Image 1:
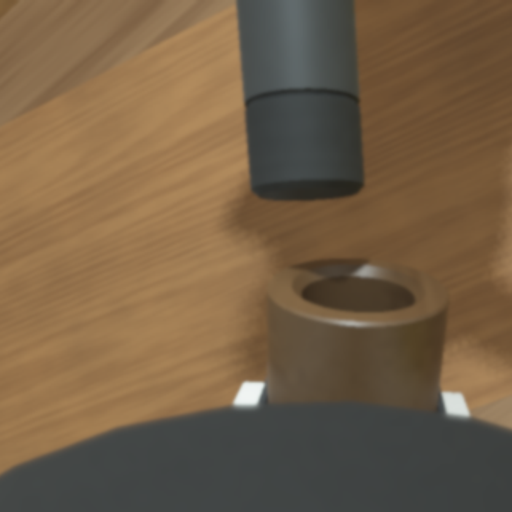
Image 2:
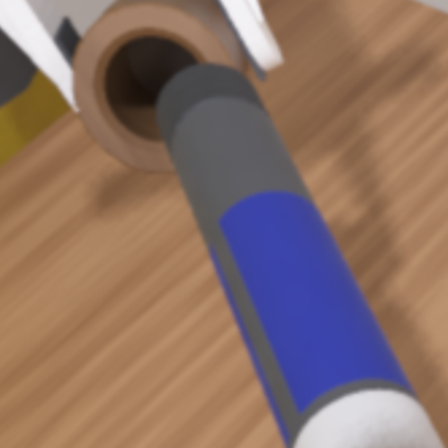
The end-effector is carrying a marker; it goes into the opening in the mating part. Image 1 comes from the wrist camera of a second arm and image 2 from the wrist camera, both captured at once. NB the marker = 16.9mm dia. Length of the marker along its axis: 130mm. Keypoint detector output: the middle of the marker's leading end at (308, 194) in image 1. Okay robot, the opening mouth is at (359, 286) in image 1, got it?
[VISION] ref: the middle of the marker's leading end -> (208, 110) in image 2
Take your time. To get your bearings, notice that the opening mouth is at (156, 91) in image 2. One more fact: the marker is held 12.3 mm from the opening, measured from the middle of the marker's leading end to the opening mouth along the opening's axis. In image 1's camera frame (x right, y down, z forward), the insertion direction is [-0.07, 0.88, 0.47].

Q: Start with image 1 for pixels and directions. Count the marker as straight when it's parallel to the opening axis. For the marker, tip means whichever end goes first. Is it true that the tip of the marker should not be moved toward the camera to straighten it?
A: Yes
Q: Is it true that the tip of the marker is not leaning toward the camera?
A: No
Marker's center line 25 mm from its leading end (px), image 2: (245, 191)
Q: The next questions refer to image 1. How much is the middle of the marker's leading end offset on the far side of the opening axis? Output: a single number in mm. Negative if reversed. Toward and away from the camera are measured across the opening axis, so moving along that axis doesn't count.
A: 5
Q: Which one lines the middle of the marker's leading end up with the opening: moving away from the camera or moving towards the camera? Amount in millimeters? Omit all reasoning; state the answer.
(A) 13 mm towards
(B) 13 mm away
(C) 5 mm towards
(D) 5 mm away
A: C
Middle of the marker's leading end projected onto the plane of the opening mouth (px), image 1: (307, 273)
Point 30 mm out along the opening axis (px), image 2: (134, 134)
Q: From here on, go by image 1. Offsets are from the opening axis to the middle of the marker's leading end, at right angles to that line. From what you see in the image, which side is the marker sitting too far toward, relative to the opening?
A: The left
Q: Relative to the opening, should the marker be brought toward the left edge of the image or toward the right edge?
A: It should be brought toward the right edge.
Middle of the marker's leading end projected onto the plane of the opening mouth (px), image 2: (213, 94)
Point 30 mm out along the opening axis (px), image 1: (370, 72)
